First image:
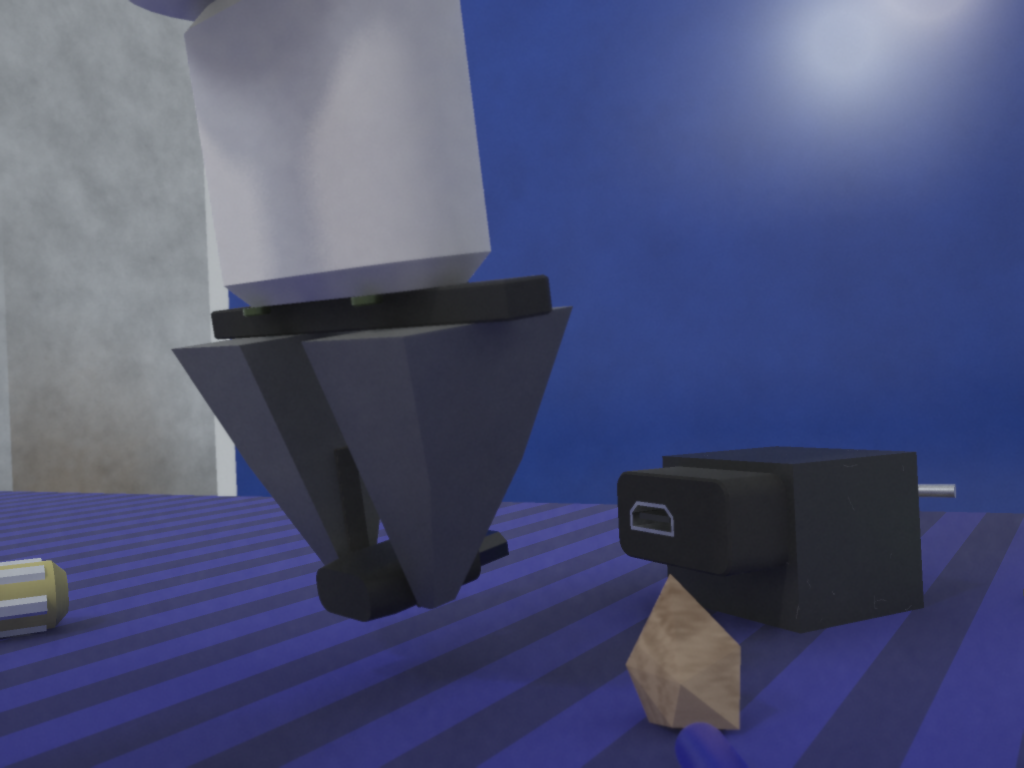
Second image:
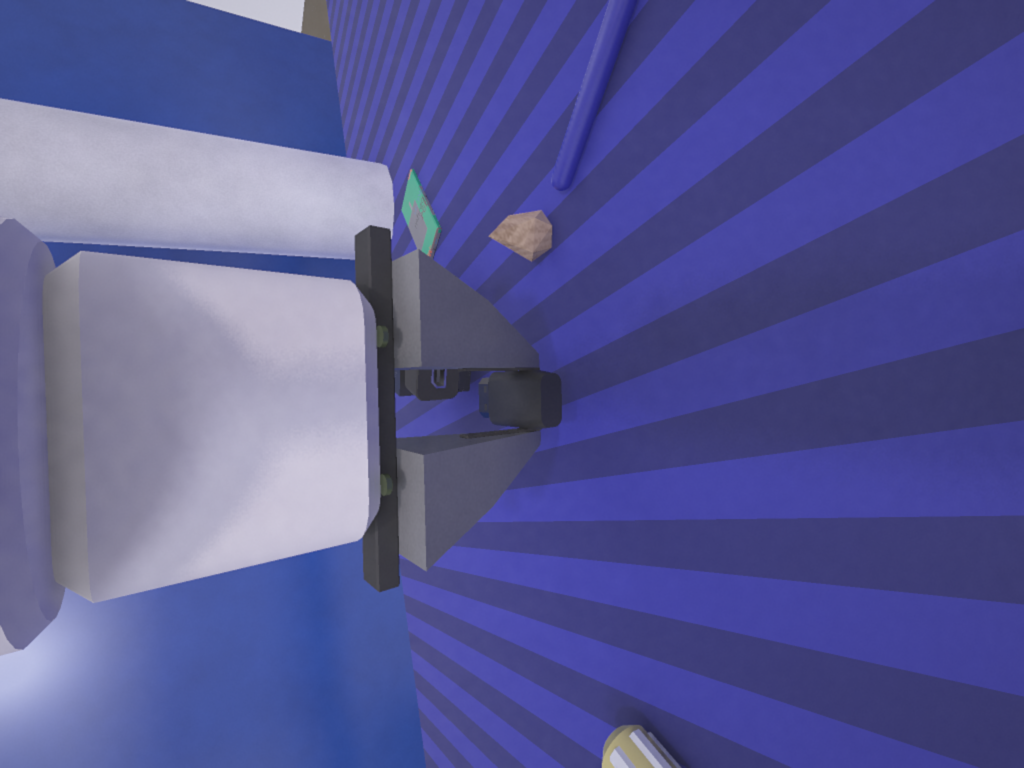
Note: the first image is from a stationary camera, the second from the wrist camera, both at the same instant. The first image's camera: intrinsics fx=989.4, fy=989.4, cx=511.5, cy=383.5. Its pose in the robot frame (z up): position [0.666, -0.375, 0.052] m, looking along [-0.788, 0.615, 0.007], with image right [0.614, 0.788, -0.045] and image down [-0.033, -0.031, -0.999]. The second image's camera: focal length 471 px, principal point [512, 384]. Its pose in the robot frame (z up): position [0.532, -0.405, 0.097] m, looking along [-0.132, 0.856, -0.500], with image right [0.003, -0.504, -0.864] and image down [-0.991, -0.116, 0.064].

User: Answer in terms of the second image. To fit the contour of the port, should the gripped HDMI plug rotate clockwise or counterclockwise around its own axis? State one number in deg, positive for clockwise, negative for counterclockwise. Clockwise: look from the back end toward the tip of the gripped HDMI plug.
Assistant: -3.4
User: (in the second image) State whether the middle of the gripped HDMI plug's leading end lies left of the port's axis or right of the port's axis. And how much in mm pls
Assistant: Right, 0.1 mm
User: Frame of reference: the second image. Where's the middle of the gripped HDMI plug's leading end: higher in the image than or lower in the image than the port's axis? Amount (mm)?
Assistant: Higher, 1.3 mm
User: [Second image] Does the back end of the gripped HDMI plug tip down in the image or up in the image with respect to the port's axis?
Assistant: Up
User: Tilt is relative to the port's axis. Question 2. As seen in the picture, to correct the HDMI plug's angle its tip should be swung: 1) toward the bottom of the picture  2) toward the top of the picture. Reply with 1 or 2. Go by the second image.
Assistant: 2
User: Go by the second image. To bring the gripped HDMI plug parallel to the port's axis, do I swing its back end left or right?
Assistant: Left
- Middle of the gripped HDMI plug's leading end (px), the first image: [484, 539]
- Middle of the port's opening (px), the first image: [651, 517]
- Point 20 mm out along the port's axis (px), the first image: [574, 527]
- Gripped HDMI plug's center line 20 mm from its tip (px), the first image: [407, 569]
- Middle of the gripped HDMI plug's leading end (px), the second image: [483, 397]
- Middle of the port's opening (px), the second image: [439, 370]
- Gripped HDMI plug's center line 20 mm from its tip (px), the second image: [519, 399]
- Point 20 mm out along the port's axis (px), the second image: [458, 383]
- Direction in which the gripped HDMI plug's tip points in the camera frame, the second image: [-0.62, 0.00, 0.78]
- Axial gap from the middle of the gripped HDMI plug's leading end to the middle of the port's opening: 42.2 mm
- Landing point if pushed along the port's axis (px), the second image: [439, 367]
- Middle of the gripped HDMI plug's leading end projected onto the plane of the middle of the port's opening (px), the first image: [654, 518]
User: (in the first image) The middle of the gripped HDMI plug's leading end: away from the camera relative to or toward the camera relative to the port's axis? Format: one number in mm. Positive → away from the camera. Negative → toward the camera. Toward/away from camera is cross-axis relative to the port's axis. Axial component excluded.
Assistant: -1.3
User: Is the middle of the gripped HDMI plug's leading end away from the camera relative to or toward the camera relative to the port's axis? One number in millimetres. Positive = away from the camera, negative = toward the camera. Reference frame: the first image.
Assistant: -1.3
